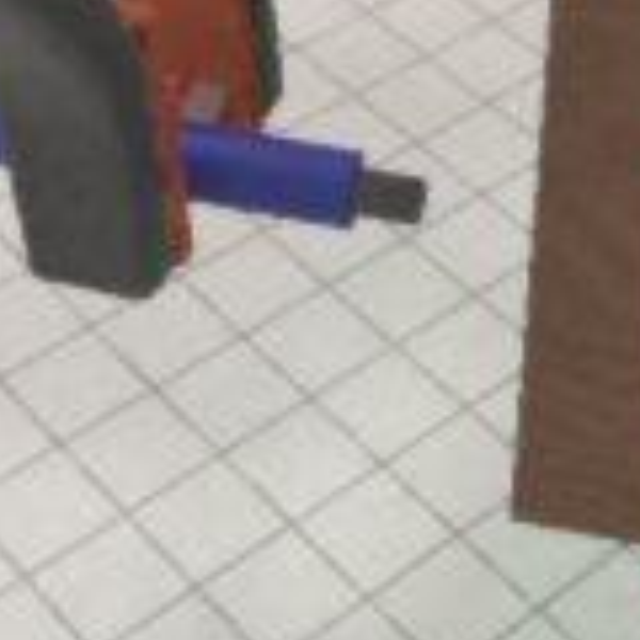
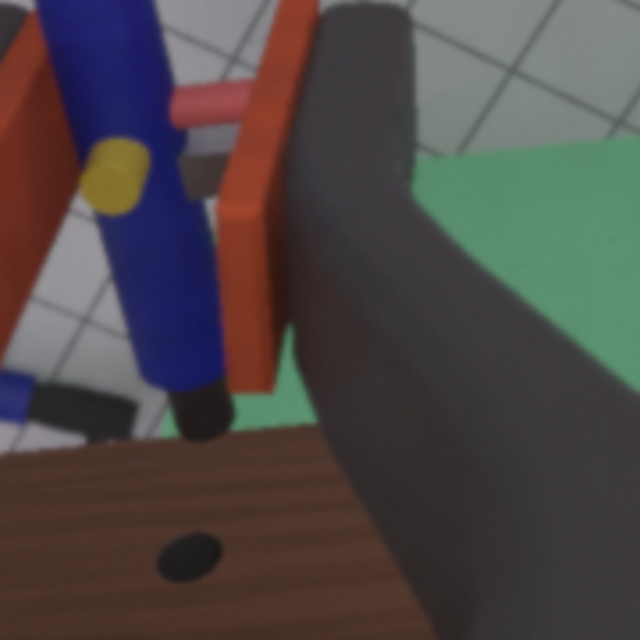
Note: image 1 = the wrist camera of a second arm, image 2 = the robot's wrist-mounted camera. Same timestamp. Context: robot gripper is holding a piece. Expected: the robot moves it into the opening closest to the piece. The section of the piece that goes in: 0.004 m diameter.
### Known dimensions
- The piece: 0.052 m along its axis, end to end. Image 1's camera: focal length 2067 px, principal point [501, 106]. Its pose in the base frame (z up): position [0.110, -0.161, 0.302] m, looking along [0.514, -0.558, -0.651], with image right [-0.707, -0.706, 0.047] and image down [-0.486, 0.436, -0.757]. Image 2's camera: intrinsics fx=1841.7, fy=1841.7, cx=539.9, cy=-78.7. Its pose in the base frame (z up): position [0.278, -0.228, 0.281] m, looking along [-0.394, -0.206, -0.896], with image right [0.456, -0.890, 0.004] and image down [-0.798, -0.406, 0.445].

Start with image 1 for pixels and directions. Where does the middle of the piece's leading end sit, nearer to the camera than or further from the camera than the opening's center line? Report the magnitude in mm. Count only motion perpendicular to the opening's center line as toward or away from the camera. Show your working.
Image 1: tip at [423, 202], opening at [556, 257]
Image 2: tip at [206, 421], opening at [189, 557]
Let g be the gap along the axis, d the offset away from image 1's camera, and s the offset downward in image 1
s ≈ -2.5 mm
In image 1 it looks 11.3 mm out along the axis: 1.0 g - 0.08 d = 11.3
In image 2 it looks 3.3 mm across the axis (right is positive): 0.91 d - 0.41 s = 3.3
Solving: g = 11.5 mm, d = 2.5 mm
=> Further, 2.5 mm

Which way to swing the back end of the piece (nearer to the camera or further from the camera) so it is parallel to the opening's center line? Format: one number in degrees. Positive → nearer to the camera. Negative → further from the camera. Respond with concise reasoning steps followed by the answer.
Tip at [423, 202]
10 mm back along its center line: [302, 181]
If it were straight, that would be at [302, 182]
The difference has a component of 0.2 px nearer to the camera
At about 2.52 px/mm, that's 0.2 / 2.52 = 0.1 mm
Its back end leans asin(0.1 / 10) = 1° that way, so its tip points further from the camera
=> -1

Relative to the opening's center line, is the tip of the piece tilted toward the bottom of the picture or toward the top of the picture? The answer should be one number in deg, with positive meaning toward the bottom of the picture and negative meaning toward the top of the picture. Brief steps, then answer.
Tip at [423, 202]
10 mm back along its center line: [302, 181]
If it were straight, that would be at [302, 182]
The difference has a component of 1.1 px toward the top of the picture
At about 12.4 px/mm, that's 1.1 / 12.4 = 0.1 mm
Its back end leans asin(0.1 / 10) = 1° that way, so its tip points toward the bottom of the picture
=> +1
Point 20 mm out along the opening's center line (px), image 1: [308, 214]
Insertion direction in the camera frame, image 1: [0.98, 0.16, -0.11]
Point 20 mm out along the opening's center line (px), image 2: [124, 322]
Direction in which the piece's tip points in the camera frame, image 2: [0.12, 0.88, 0.45]
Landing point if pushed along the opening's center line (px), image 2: [240, 552]
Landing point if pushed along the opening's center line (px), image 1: [563, 226]

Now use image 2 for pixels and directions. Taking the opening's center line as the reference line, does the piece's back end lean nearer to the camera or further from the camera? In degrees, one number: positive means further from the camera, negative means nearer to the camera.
-1
